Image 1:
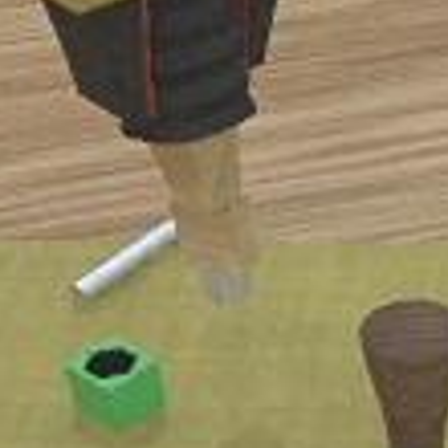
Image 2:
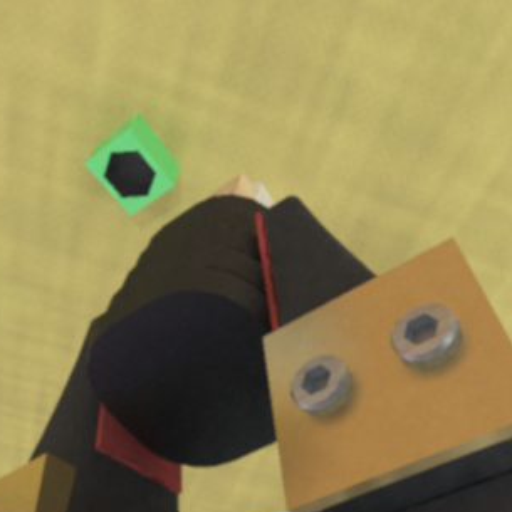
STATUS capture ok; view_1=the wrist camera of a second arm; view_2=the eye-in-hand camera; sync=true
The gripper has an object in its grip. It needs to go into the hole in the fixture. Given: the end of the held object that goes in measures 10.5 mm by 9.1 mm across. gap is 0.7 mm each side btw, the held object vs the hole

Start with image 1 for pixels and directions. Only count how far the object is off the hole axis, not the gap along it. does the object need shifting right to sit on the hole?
no

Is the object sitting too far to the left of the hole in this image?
No

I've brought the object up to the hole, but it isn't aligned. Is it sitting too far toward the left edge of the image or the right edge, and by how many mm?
The right edge, 27.7 mm

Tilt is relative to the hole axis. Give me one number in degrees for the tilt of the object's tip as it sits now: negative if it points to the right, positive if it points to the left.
-4°

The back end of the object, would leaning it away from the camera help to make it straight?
No

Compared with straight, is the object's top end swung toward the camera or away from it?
The top end is swung away from the camera.
